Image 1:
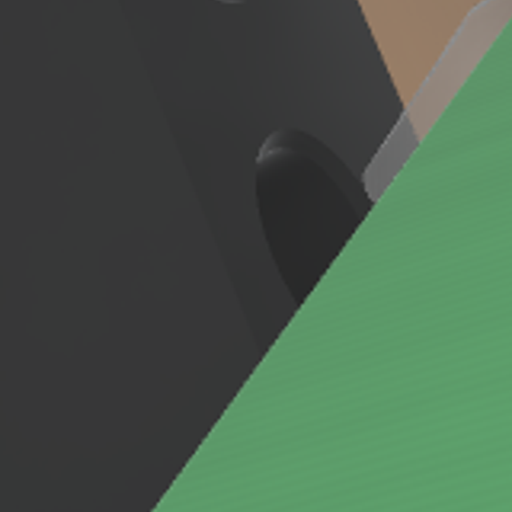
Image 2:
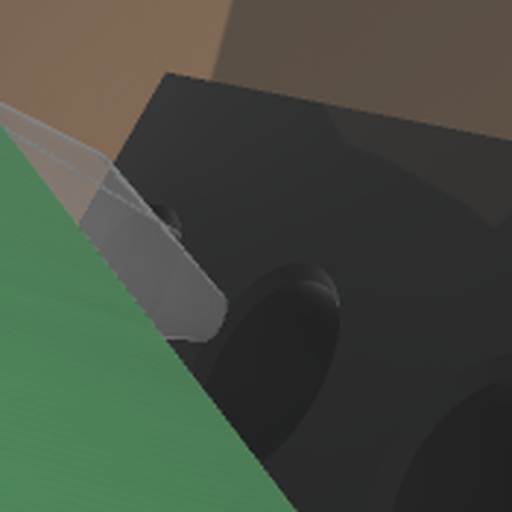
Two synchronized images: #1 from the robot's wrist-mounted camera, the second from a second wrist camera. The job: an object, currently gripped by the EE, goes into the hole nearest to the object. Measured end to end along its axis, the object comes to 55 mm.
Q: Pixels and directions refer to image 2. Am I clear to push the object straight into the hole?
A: No. Tilt the object's rear end 4 deg up in the image and 4 deg toward the camera, pivoting on its leading end. Shift the object 1.4 mm down in the image and 1.7 mm toward the camera. Then slide it straight in.
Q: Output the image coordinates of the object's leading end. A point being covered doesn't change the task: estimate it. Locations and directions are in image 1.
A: (380, 192)
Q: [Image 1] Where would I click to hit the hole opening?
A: (333, 243)
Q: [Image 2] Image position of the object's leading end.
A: (213, 318)
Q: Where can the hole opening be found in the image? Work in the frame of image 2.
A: (256, 368)
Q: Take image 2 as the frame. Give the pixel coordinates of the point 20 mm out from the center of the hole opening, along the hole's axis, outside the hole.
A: (8, 220)
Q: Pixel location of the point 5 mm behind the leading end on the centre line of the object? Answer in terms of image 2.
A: (148, 285)
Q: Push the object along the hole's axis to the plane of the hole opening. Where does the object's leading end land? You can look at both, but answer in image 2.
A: (255, 343)
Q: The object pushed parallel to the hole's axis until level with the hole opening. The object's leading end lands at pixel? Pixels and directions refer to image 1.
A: (333, 217)
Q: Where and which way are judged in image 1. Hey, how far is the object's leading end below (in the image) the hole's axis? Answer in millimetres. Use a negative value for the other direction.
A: -1.5
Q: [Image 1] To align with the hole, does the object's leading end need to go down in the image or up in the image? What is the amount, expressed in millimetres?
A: 1.5 mm down
